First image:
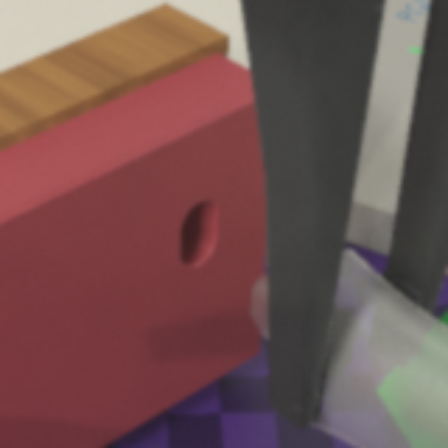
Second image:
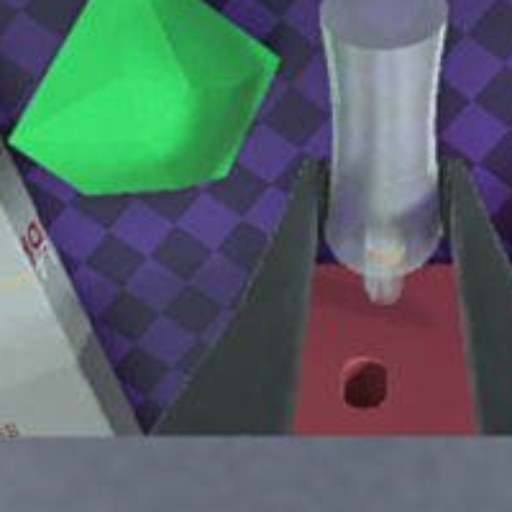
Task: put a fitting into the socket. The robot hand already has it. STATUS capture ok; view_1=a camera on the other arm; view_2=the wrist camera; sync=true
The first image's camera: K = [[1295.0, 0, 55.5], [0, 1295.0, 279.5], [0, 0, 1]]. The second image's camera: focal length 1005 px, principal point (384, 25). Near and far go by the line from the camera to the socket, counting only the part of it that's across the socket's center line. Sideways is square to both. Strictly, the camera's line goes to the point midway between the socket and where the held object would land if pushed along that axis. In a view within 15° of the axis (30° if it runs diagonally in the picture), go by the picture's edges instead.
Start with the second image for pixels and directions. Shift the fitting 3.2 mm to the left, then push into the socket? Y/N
Yes. It's already straight, so go ahead.
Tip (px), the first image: (262, 297)
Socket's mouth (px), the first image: (199, 234)
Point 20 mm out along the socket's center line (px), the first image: (286, 293)
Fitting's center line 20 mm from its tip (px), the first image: (360, 361)
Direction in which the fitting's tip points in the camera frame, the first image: [-0.60, -0.45, 0.66]
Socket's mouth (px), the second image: (364, 382)
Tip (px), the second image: (383, 288)
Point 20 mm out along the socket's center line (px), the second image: (364, 278)
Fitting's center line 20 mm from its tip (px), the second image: (383, 179)
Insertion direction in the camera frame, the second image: [0.00, 0.94, 0.33]
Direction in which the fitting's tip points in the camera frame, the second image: [0.00, 0.93, 0.36]
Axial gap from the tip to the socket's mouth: 18.0 mm
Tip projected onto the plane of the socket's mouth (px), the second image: (383, 381)
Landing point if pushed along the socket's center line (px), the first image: (184, 243)
